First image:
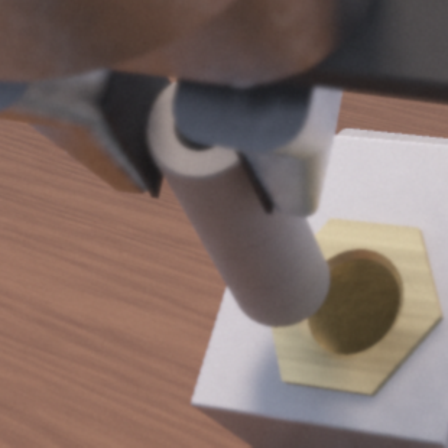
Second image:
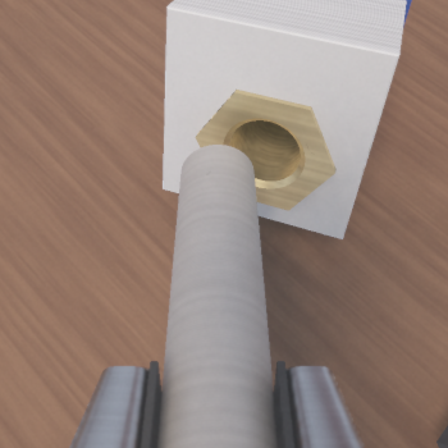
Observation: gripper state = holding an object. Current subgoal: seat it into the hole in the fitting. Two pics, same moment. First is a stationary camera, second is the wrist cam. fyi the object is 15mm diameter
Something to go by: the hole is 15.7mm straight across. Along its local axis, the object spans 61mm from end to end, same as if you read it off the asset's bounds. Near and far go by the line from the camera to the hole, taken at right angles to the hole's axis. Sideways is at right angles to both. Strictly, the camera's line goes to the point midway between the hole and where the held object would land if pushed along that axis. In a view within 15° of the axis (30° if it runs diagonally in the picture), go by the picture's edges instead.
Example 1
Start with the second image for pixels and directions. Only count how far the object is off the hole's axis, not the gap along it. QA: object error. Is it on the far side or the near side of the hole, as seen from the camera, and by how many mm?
Far side, 3 mm
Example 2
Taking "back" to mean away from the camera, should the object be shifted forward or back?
forward
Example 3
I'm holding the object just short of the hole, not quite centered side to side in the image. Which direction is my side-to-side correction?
Rightward.
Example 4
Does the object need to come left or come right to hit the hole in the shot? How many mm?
Right, 7 mm
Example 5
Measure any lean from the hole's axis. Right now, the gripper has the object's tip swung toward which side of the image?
Left
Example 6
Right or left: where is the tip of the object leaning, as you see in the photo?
left
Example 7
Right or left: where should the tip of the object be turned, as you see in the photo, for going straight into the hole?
right
